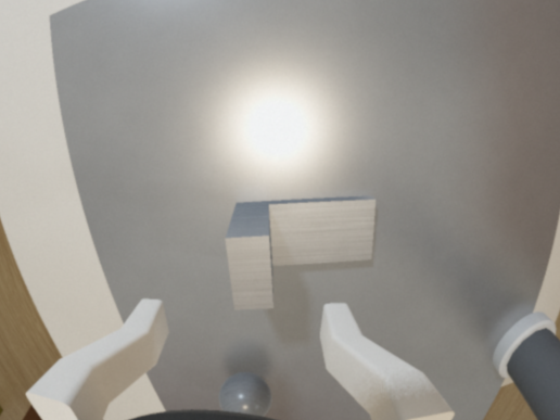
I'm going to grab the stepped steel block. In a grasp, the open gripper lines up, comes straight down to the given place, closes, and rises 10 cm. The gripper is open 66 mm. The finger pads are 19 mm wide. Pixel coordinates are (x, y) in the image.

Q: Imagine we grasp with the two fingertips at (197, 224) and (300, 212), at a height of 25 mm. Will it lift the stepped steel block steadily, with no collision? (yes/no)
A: yes
